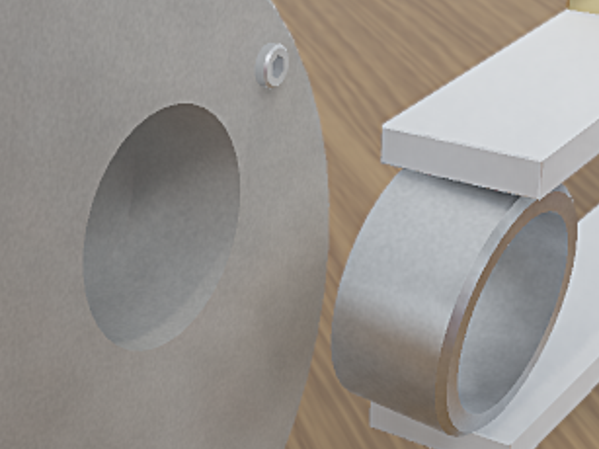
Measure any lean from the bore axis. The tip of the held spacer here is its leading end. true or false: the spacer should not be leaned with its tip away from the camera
false
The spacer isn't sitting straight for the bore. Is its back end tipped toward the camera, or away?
Away
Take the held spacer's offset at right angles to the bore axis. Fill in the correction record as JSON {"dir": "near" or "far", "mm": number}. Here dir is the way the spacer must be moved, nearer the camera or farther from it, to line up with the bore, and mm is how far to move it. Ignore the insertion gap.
{"dir": "near", "mm": 7}
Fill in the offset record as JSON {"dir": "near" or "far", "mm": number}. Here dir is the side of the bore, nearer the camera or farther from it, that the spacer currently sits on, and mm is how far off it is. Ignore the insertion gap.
{"dir": "far", "mm": 7}
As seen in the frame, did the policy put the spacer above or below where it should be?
Above
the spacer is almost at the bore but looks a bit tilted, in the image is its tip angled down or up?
its tip is angled up.
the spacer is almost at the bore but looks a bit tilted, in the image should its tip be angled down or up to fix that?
its tip should be angled down.
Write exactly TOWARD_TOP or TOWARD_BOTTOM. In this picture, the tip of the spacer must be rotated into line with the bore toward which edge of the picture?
TOWARD_BOTTOM
